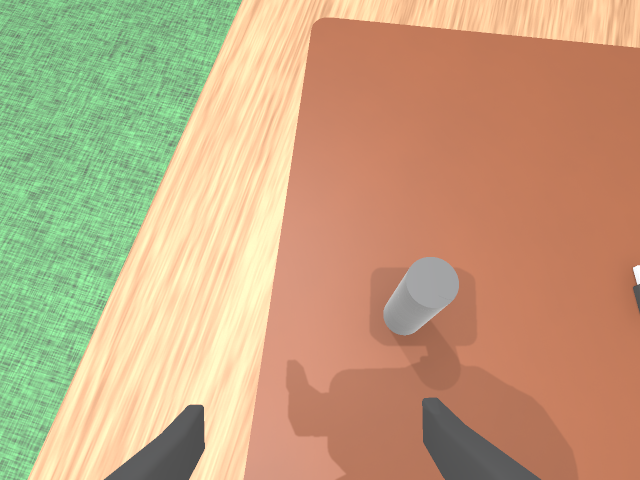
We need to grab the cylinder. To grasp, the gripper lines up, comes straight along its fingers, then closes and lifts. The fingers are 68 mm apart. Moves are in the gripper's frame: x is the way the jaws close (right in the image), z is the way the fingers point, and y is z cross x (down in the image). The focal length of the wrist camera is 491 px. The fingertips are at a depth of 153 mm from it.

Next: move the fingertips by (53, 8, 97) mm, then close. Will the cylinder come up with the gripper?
No.

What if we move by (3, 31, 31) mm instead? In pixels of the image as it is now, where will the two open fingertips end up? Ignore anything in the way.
(233, 476) and (414, 471)

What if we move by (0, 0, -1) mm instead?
(203, 428) and (423, 422)

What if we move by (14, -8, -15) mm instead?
(242, 419) and (484, 412)

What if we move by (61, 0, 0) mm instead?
(401, 422) and (616, 416)

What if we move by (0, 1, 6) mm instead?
(208, 424) and (418, 418)

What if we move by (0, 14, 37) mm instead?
(226, 425) and (401, 420)

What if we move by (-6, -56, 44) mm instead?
(208, 246) and (378, 242)
